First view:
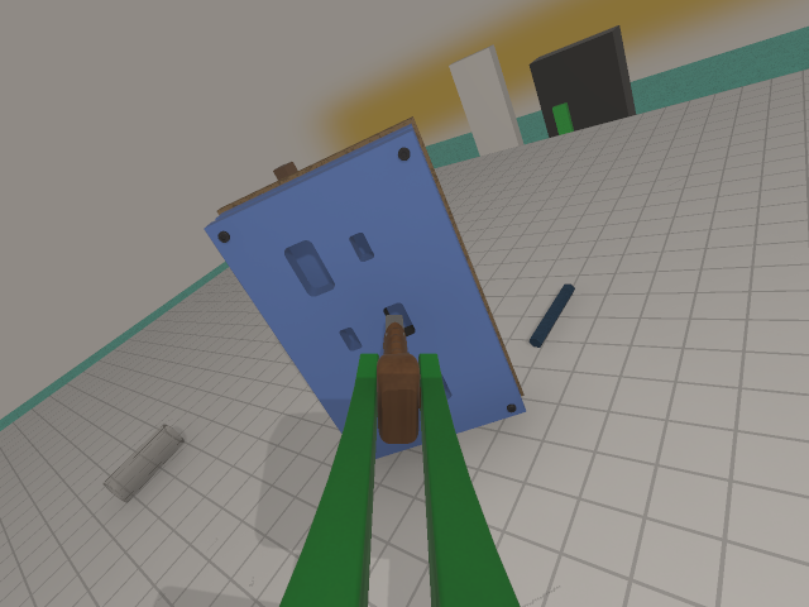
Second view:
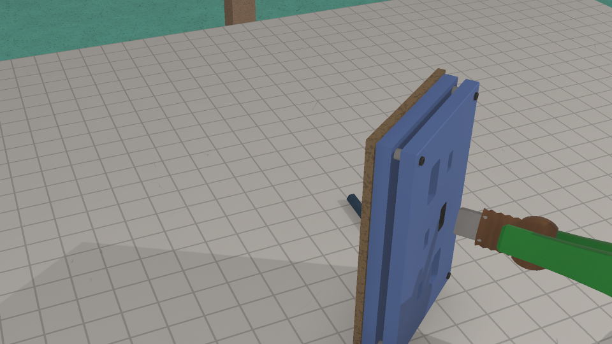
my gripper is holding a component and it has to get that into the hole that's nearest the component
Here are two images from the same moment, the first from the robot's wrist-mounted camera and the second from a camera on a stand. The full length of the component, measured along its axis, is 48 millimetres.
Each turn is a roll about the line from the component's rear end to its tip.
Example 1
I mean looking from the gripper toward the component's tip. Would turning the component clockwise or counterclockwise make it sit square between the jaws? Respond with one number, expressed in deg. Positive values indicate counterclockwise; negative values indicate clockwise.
0
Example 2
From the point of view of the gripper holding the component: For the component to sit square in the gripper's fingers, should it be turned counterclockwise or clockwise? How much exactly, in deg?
0°
